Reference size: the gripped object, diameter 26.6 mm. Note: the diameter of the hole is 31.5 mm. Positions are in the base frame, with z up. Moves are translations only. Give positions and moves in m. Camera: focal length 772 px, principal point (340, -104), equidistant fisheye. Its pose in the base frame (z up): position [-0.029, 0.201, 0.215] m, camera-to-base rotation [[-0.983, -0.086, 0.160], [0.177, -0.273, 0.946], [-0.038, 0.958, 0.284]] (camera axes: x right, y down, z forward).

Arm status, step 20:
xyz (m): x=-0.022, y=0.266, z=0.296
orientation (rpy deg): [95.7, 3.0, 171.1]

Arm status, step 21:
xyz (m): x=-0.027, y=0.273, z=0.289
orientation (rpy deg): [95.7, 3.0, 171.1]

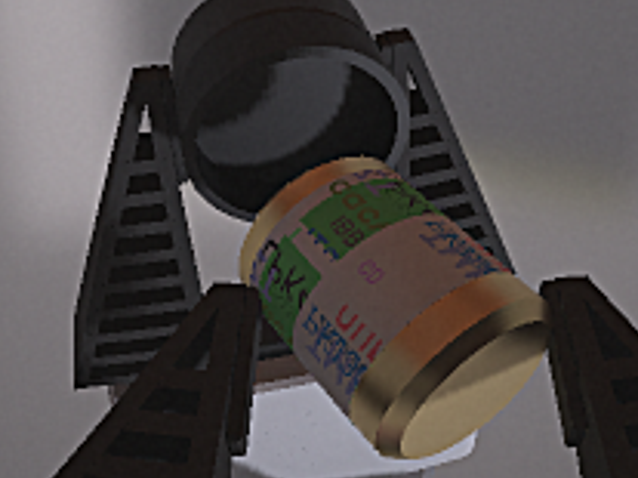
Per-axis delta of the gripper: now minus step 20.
x=-0.005, y=0.007, z=-0.007
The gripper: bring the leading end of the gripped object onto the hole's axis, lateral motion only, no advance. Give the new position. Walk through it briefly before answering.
Now at x=-0.027, y=0.273, z=0.289
Move by x=-0.001, y=0.000, z=-0.004
x: -0.027 - 0.001 = -0.028
y: 0.273 + 0.000 = 0.273
z: 0.289 - 0.004 = 0.285
Answer: x=-0.028, y=0.273, z=0.285
